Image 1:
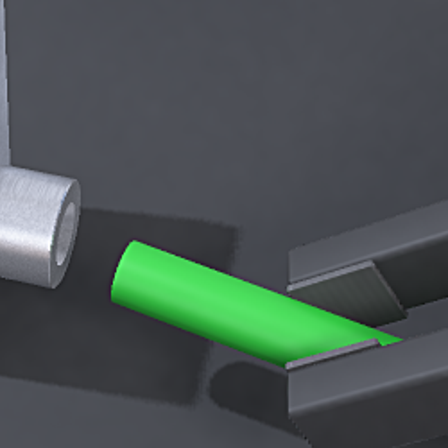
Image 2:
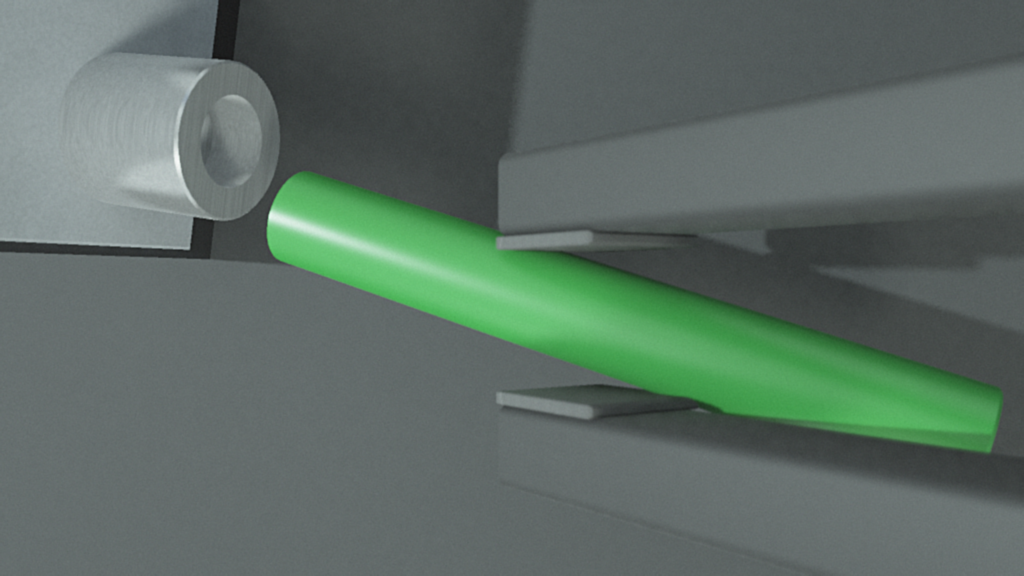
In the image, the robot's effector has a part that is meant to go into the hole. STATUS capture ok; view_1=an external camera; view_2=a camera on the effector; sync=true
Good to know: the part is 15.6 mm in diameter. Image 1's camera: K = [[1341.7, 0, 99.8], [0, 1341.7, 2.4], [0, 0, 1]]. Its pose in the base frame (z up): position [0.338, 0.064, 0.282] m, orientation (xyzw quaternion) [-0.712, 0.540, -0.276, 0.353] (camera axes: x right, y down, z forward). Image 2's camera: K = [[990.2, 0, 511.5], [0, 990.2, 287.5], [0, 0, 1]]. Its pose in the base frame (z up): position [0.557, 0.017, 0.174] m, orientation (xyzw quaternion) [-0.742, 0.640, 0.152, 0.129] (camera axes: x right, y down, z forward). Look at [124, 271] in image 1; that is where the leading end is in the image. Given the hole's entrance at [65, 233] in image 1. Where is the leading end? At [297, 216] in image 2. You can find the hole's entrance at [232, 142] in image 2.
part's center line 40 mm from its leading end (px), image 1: [281, 330]
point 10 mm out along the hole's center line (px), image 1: [103, 241]
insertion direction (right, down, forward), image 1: [-0.96, -0.17, 0.21]
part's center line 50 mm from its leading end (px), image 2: [572, 308]
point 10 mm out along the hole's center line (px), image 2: [278, 147]
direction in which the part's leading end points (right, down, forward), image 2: [-0.89, -0.30, 0.34]
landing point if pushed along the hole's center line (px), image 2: [210, 204]
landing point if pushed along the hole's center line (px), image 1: [52, 255]
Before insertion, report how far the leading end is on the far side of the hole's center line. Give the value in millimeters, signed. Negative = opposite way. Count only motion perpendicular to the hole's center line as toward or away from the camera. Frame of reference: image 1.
-10.3
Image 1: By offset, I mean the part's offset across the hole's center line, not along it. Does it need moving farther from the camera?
Yes.
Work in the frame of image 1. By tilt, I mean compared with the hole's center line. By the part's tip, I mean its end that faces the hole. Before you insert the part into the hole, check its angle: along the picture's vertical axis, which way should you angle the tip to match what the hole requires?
Down
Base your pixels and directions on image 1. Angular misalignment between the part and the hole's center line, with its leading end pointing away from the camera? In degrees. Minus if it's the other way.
4
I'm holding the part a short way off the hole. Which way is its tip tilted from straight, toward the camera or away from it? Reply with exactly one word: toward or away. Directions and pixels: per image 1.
away
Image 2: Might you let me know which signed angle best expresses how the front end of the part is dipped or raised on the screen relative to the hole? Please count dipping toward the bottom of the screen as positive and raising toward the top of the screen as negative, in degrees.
-9°
